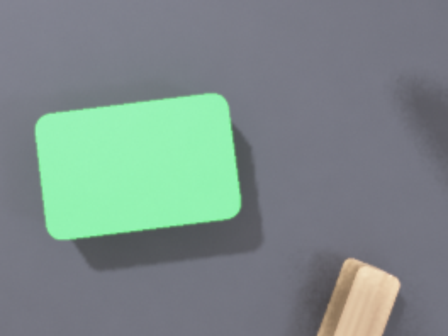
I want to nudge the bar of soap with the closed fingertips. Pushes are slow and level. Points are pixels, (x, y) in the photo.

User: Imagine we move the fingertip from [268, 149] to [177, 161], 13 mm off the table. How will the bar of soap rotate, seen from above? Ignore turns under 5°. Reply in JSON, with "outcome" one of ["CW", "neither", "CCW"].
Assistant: {"outcome": "neither"}
